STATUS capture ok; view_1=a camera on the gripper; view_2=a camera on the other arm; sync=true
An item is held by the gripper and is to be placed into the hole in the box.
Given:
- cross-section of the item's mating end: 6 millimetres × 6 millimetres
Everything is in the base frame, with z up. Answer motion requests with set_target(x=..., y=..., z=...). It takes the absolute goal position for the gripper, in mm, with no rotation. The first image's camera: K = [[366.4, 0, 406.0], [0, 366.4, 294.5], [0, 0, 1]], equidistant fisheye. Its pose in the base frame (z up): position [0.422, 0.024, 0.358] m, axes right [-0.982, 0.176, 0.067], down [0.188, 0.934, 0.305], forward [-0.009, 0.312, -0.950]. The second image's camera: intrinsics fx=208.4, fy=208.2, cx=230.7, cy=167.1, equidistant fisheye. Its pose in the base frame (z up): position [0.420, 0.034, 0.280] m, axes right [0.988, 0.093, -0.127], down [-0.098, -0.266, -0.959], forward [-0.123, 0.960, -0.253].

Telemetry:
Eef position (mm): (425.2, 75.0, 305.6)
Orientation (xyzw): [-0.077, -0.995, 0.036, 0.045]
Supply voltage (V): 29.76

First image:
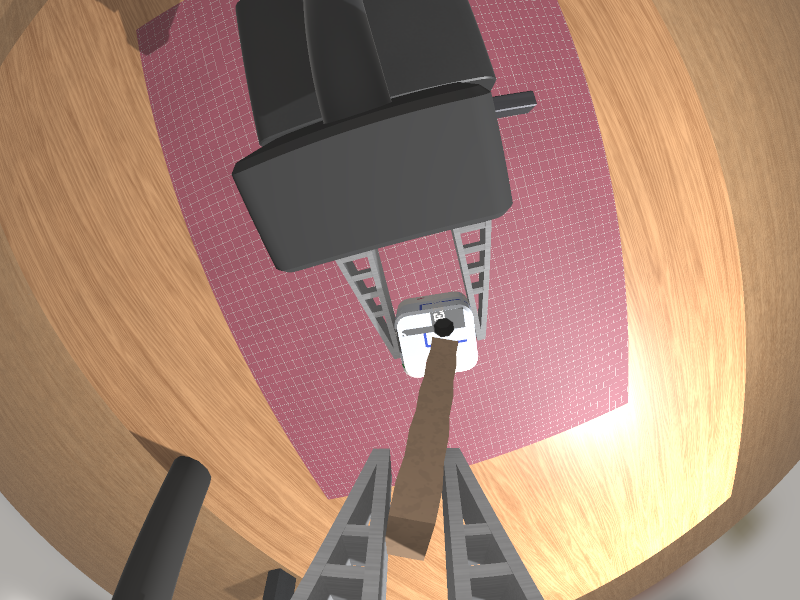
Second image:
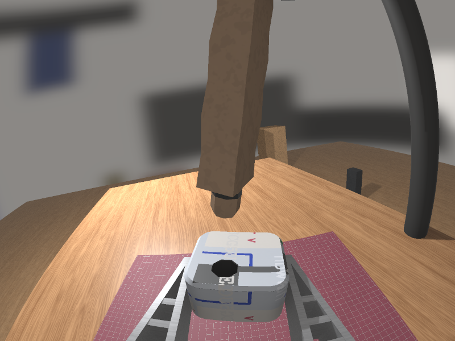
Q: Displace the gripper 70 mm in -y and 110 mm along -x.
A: set_target(x=315.2, y=5.0, z=305.6)
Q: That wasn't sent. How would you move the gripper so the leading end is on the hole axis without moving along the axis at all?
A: set_target(x=424.5, y=76.5, z=305.7)
